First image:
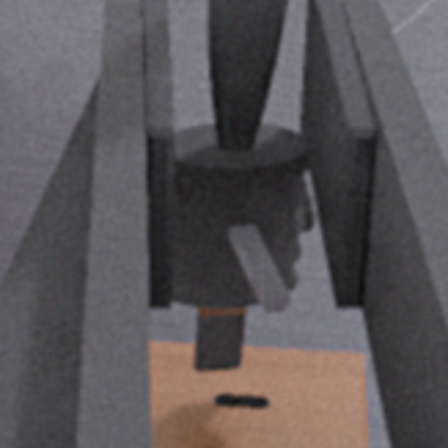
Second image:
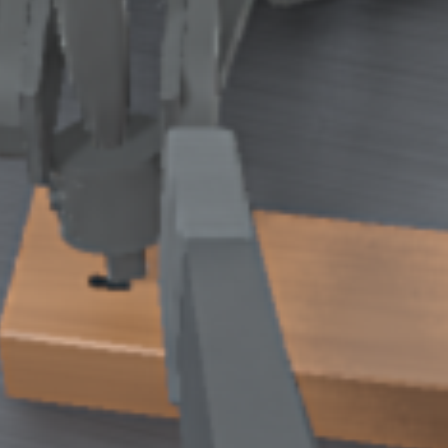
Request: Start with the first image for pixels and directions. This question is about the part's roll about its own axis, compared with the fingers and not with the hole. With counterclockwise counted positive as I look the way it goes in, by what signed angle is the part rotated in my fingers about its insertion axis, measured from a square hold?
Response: 12°
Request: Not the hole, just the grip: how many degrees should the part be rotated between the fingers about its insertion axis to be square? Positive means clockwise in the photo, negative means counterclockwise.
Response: 12°
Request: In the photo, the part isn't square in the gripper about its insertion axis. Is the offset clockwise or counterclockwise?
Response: Counterclockwise
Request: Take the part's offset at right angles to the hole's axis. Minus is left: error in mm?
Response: -2.3 mm
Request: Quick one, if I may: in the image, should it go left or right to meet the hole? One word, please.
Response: right
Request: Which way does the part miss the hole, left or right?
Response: left
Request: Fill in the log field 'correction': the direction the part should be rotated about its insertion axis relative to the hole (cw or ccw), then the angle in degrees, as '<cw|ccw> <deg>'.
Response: cw 17
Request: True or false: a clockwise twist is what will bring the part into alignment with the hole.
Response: True
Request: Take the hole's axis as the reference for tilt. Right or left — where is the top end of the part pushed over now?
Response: It is pushed over to the right.
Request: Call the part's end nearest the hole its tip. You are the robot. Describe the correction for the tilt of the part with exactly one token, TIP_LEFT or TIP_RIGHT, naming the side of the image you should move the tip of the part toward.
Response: TIP_RIGHT
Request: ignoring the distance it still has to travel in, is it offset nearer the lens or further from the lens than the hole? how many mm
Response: further from the lens, 0.9 mm
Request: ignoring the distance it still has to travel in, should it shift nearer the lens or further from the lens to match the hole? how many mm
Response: nearer the lens, 0.9 mm
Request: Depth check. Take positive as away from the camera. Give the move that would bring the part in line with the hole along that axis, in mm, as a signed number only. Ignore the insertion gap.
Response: -0.9
